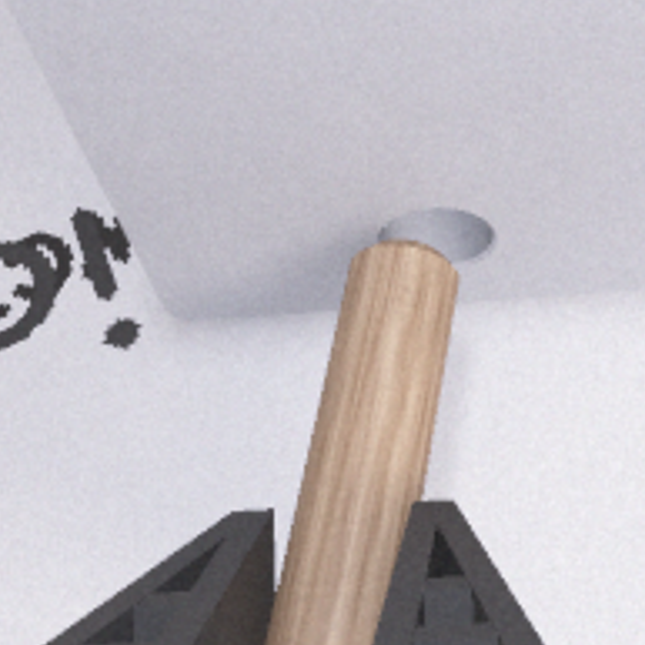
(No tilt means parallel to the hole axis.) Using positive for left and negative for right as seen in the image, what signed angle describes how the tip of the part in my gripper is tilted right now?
-8°
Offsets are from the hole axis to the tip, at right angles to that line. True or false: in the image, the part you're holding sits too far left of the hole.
True
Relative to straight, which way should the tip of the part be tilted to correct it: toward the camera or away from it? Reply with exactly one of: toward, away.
away
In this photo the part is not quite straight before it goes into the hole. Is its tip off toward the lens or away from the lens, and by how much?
Toward the lens, 2°
